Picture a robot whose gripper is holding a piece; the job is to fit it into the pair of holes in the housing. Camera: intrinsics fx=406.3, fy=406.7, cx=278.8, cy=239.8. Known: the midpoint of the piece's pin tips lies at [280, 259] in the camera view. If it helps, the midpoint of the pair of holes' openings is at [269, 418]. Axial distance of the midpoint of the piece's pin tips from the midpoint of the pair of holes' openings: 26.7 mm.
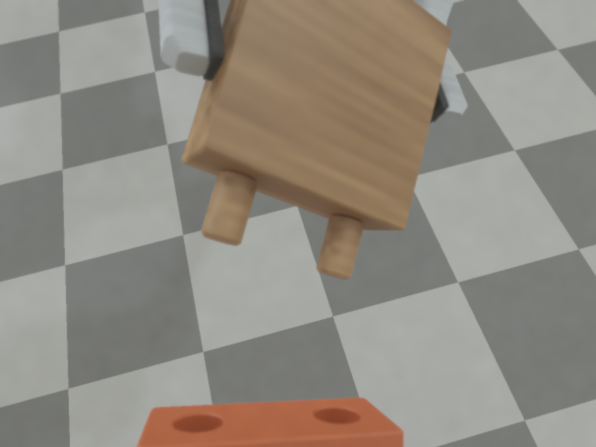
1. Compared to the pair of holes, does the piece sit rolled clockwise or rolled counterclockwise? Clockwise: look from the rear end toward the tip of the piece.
counterclockwise

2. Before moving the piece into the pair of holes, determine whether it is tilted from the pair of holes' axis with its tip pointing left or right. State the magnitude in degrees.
14 deg left

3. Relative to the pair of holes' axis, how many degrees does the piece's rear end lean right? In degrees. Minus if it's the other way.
+14

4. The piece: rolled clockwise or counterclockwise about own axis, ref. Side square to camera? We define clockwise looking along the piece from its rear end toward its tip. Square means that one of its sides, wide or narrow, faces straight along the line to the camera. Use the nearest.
counterclockwise

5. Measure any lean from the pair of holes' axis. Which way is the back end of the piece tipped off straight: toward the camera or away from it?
The back end is tipped away from the camera.

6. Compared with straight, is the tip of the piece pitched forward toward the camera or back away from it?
The tip is pitched forward toward the camera.

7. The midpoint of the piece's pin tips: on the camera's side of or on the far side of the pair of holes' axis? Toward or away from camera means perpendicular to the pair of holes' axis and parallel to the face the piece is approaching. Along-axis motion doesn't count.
far side

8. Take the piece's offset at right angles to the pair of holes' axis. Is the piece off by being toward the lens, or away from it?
Away from the lens, 2.4 mm.

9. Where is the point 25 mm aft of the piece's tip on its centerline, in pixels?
[315, 129]

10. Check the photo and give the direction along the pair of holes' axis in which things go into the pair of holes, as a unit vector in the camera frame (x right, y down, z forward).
[-0.01, 1.00, -0.06]

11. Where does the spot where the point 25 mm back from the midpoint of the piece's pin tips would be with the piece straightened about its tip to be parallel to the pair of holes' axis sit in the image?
[281, 122]

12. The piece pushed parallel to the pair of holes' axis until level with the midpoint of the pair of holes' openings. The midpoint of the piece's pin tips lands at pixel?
[278, 413]

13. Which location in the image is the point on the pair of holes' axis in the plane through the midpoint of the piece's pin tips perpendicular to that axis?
[271, 259]
